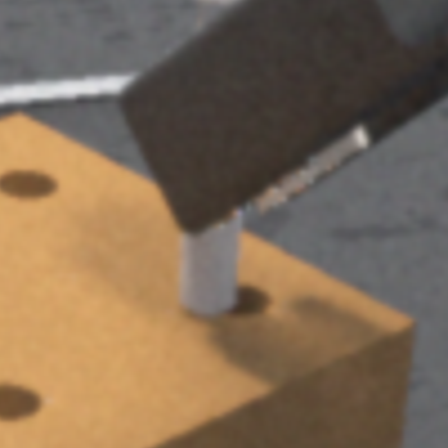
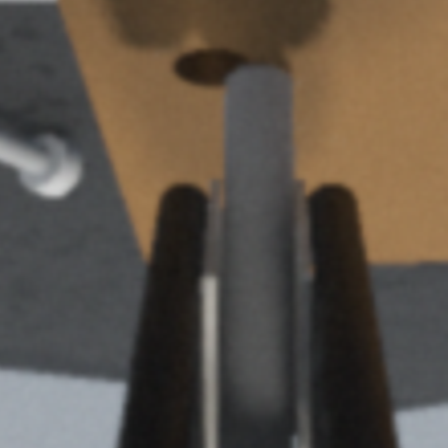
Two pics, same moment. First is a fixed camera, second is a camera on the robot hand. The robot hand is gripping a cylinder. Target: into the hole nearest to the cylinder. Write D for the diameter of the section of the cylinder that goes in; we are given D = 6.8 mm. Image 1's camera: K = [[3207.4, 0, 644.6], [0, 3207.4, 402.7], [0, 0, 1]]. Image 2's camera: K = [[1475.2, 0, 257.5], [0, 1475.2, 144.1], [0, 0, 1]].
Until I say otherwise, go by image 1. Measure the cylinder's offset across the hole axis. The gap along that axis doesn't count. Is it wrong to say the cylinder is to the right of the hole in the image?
Yes
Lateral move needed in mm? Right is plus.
3.9 mm
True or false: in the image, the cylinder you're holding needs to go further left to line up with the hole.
False
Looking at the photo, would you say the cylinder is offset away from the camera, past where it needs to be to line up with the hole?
No
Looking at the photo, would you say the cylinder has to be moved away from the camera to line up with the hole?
Yes
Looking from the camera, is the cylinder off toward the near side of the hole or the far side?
Near side
